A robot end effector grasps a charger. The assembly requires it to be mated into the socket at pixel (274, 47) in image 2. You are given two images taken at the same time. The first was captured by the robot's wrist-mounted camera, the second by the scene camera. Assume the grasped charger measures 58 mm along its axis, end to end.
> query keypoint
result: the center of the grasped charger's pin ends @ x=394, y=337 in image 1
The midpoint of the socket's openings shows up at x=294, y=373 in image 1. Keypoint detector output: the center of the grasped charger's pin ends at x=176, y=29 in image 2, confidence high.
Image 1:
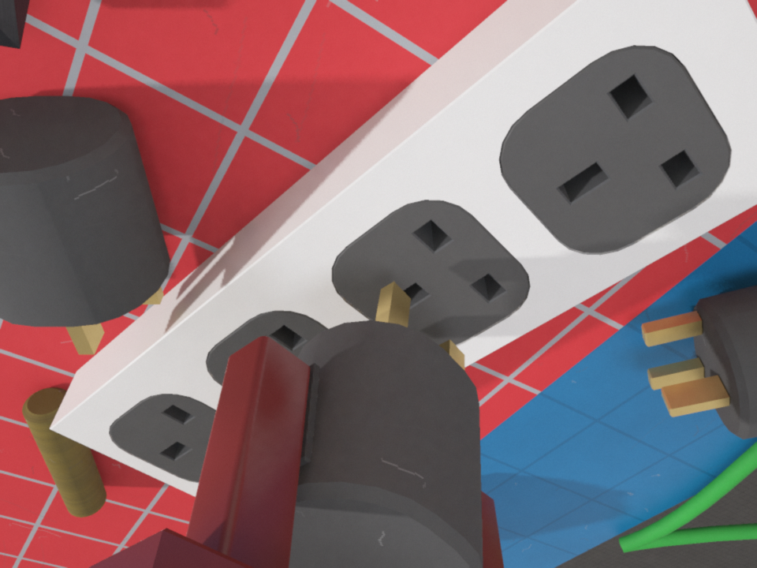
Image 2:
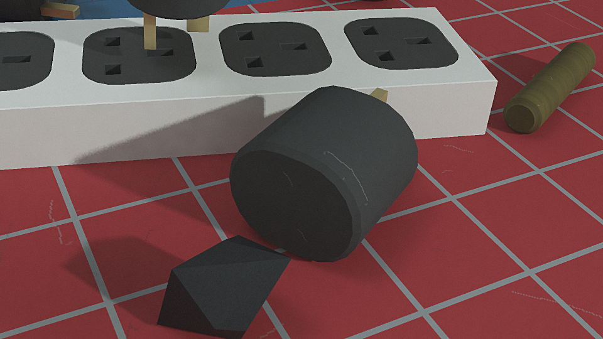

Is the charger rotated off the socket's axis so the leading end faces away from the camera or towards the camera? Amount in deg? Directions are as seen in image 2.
away, 6°
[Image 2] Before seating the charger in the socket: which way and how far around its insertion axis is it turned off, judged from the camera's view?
clockwise 3°
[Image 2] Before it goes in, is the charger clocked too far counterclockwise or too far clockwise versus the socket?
clockwise
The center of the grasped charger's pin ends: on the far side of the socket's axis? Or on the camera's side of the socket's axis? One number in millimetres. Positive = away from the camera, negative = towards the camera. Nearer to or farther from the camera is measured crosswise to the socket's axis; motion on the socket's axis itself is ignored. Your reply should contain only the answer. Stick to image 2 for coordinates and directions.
-2.5
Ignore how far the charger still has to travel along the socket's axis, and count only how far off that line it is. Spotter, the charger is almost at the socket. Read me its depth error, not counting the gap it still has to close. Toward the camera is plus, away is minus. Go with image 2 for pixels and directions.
+2.5 mm
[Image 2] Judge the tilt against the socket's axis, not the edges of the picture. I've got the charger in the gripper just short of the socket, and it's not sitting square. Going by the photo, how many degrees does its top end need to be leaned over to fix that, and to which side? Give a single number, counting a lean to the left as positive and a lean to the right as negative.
3°
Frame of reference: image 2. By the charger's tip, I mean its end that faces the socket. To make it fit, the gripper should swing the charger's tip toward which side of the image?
Right
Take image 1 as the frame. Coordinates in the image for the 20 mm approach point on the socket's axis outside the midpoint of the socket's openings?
x=287, y=432
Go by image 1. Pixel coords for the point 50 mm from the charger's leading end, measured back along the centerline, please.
x=369, y=520
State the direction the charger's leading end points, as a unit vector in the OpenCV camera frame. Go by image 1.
[0.11, -0.62, 0.78]
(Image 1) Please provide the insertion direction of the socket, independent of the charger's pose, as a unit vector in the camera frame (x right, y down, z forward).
[0.00, -0.66, 0.75]
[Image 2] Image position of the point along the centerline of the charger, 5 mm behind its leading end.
x=176, y=17
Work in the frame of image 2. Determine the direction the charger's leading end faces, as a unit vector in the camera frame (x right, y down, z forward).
[-0.12, 0.73, 0.67]
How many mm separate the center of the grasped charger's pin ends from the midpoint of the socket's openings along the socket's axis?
8.0 mm
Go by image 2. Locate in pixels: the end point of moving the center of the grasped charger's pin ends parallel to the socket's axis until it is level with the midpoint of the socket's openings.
x=177, y=49
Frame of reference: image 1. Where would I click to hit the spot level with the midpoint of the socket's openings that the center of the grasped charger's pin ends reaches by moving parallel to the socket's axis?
x=393, y=315
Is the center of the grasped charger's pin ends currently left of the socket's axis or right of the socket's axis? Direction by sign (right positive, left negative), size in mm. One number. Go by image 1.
25.7
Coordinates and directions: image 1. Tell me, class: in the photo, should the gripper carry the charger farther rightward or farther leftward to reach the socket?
It should carry it farther leftward.
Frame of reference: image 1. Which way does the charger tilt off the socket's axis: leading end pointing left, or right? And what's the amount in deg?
right, 7°
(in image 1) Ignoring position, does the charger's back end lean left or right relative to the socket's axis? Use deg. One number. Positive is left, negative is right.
7
